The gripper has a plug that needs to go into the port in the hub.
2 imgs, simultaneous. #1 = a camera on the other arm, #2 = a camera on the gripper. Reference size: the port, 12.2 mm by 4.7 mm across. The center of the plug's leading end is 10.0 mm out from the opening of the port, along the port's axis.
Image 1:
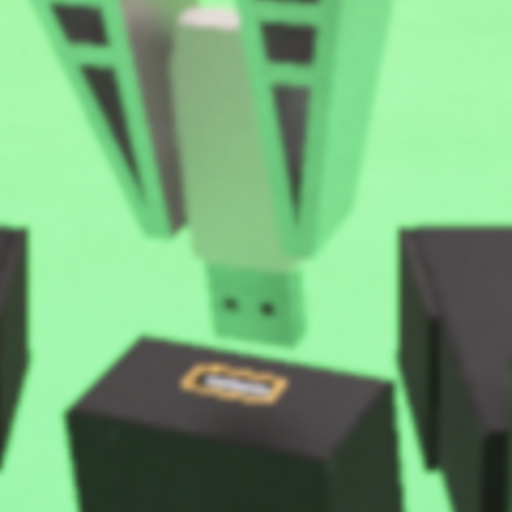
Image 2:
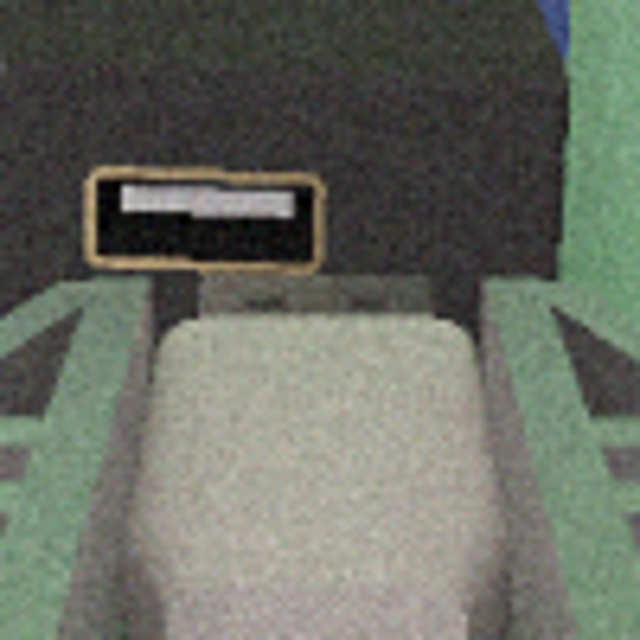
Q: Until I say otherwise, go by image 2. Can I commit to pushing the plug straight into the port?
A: No. Roll the plug 2.3 degrees clockwise, as seen from its back end. Move the plug 6.2 mm left and 2.6 mm up in the image. Then guide it straight in.

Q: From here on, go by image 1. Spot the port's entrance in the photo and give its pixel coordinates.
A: (234, 383)

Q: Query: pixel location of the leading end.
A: (260, 335)

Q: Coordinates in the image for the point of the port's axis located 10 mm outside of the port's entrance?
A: (226, 319)

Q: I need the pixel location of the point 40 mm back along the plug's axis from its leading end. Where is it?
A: (229, 58)

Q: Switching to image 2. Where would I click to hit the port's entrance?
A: (205, 220)

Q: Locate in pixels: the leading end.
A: (316, 315)

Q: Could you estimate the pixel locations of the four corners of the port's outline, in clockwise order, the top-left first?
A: (96, 175), (315, 183), (312, 265), (95, 257)

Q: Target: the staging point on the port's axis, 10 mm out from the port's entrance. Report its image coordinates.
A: (198, 267)

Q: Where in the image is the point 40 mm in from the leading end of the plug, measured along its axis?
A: (317, 597)

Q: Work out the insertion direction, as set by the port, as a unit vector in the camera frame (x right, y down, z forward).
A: [0.00, -0.23, 0.97]

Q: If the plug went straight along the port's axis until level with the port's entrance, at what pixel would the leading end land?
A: (316, 265)

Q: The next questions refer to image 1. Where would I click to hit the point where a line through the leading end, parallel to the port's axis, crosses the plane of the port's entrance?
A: (267, 400)

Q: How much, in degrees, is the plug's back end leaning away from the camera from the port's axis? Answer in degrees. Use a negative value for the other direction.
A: -0.2
